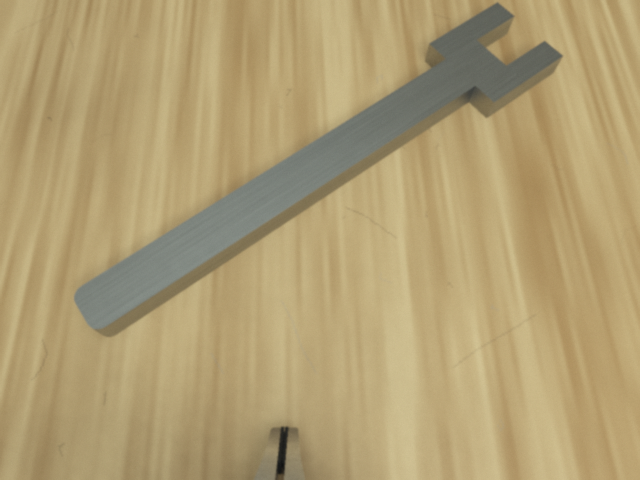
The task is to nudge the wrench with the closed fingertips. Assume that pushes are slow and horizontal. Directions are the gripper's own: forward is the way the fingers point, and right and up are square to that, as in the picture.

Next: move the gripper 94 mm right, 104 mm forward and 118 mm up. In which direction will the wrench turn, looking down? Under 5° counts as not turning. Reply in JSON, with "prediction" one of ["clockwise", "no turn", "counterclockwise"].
{"prediction": "counterclockwise"}
